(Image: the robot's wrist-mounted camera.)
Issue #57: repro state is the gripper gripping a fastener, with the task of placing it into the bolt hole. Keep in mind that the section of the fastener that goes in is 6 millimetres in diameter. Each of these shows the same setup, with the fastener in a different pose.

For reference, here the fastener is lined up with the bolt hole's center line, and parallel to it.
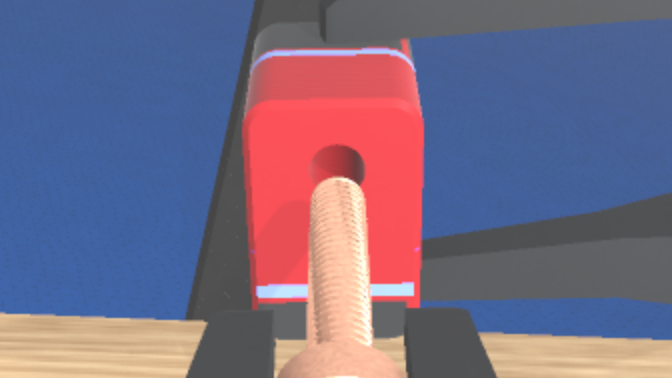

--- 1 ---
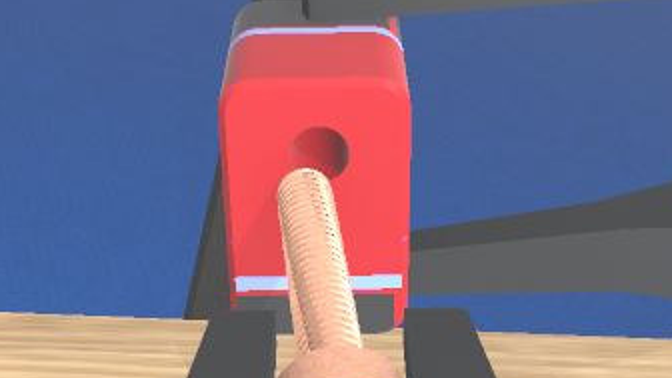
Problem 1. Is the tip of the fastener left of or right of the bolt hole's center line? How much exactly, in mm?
left, 1.5 mm
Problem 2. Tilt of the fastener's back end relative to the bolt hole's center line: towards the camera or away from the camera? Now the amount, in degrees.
away, 2.0°
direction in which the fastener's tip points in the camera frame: [-0.10, -0.56, 0.82]
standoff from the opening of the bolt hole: 0.8 mm

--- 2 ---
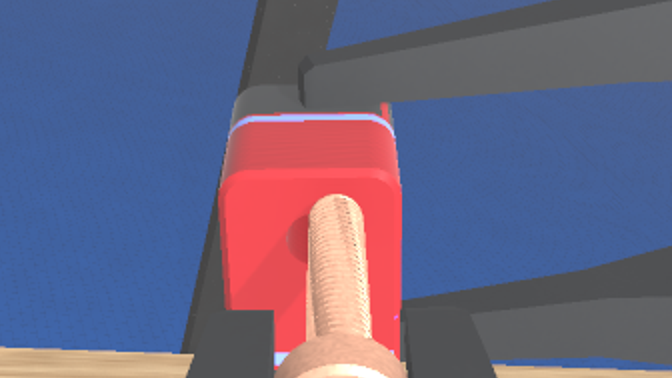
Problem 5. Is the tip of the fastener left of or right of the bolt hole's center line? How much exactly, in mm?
right, 2.3 mm
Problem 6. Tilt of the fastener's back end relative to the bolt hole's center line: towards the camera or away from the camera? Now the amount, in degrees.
towards, 3.1°
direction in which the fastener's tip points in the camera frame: [-0.01, -0.47, 0.88]
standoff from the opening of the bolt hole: 2.3 mm

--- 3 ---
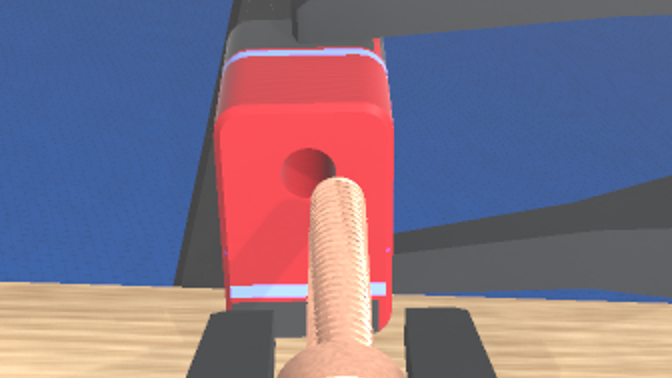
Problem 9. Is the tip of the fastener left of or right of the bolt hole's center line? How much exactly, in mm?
right, 3.2 mm
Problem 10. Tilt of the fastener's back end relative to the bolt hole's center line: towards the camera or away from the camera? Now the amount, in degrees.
towards, 2.0°
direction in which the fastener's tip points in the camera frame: [-0.01, -0.53, 0.85]
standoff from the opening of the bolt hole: 8.3 mm

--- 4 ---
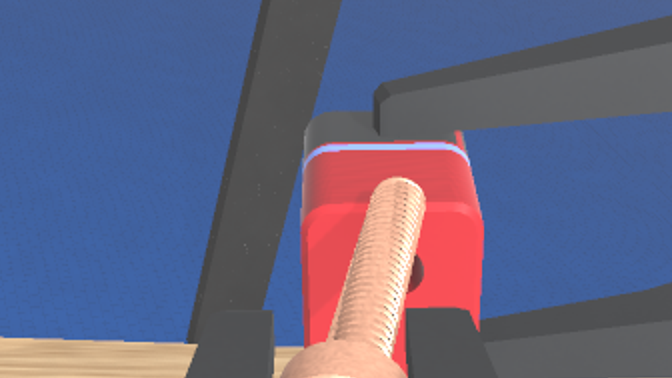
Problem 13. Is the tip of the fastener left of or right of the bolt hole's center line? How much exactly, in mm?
right, 1.1 mm
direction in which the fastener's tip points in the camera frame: [0.16, -0.53, 0.83]
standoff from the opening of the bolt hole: 0.8 mm

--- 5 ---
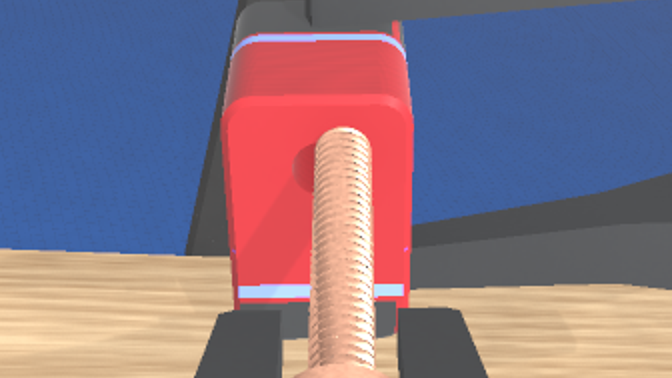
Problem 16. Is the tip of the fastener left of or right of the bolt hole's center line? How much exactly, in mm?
right, 2.2 mm
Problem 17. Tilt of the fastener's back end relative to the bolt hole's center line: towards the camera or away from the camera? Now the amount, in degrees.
away, 8.3°
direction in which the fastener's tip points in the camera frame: [0.01, -0.70, 0.72]
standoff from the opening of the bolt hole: 0.5 mm

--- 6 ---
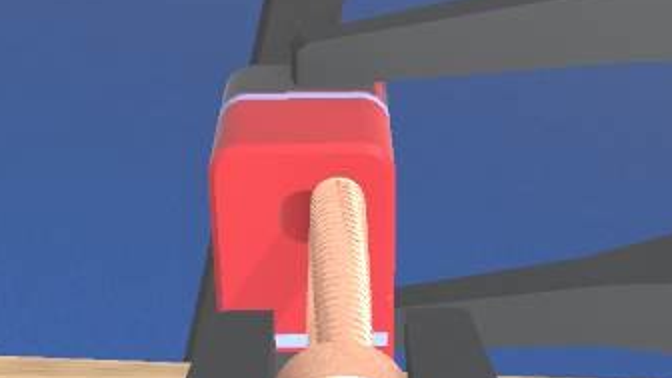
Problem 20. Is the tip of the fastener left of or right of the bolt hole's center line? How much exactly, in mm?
right, 3.4 mm
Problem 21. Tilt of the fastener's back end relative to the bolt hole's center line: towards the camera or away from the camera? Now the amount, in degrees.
away, 1.8°
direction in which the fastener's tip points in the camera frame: [-0.01, -0.53, 0.85]
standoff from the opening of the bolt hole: 0.9 mm

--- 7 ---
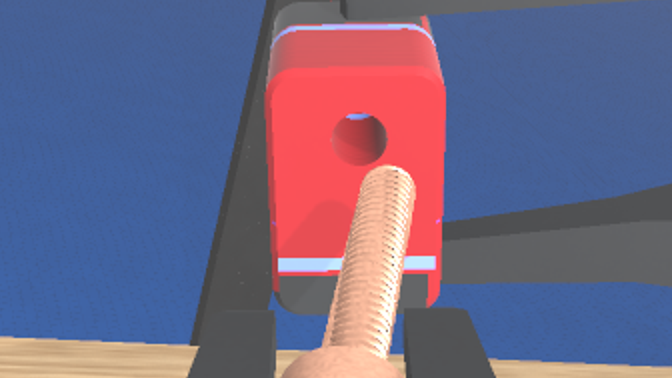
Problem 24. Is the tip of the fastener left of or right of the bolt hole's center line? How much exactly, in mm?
right, 2.8 mm
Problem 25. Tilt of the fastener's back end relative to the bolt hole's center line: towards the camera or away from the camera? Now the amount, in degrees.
away, 4.1°
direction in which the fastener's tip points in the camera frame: [0.13, -0.57, 0.81]
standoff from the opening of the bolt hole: 9.6 mm
